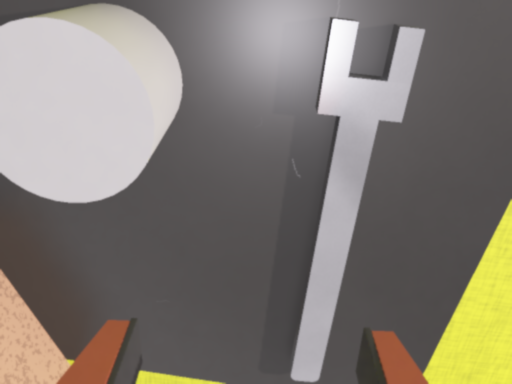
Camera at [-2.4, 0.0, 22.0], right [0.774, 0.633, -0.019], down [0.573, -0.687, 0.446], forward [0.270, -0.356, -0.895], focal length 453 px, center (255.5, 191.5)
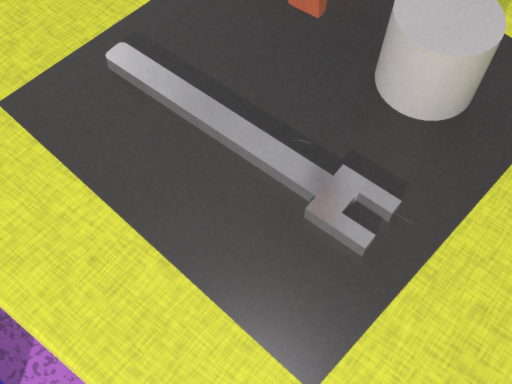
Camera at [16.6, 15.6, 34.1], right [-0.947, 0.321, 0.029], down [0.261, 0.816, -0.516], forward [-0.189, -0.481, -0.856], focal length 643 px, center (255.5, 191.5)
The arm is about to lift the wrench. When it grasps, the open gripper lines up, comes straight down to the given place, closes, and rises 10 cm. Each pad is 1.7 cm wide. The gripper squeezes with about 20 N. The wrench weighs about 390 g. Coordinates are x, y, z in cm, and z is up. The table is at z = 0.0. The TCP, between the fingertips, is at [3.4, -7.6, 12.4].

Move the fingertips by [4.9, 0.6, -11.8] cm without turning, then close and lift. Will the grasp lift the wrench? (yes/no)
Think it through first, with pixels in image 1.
Open fingertips: [277, 216] and [391, 220]
Their height above the table: 0.6 cm
Way in: clear.
The fingers overlap it by 0.4 cm from their tips.
Width at the pads: 1.8 cm
Once gripped, the pads press on it head-on.
Weight: about 390 g
Center of mass: [336, 217], 0.1 cm horizontally from the middle of where it's gripped
The pads can hold that.
Answer: yes

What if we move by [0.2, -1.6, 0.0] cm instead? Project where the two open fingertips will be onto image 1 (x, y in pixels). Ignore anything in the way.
[117, 375] and [325, 383]

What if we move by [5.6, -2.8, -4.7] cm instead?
[242, 358] and [385, 364]

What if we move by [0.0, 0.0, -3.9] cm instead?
[167, 260] and [339, 267]

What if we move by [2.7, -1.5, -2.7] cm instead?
[198, 345] and [368, 352]

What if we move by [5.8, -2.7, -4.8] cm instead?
[246, 359] and [389, 365]

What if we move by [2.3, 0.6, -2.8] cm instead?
[226, 303] and [403, 310]
